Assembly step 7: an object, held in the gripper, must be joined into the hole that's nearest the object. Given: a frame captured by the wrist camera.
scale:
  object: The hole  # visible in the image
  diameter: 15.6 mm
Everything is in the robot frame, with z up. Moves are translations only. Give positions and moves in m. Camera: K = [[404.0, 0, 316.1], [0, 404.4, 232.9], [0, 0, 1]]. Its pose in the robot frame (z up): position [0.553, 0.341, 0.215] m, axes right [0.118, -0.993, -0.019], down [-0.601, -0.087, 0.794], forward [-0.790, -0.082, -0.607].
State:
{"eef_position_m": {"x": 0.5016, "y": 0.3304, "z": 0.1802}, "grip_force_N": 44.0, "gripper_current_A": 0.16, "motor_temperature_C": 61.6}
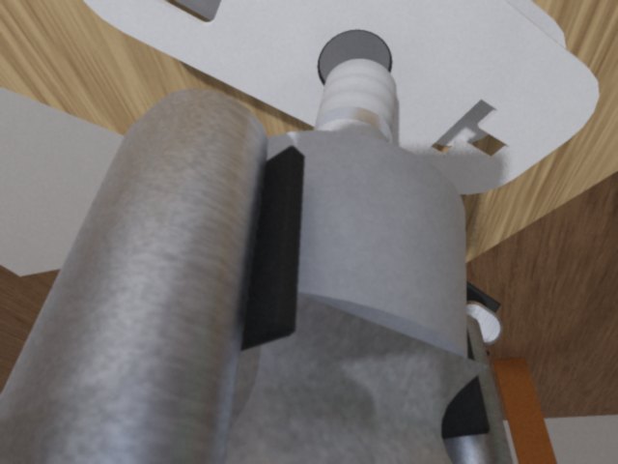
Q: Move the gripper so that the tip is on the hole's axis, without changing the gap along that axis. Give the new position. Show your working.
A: Now at {"x": 0.5016, "y": 0.3304, "z": 0.1802}
Move by {"x": 0.0015, "y": 0.0014, "z": 0.0000}
x: 0.5016 + 0.0015 = 0.5031
y: 0.3304 + 0.0014 = 0.3318
z: 0.1802 + 0.0000 = 0.1802
Final answer: {"x": 0.5031, "y": 0.3318, "z": 0.1802}
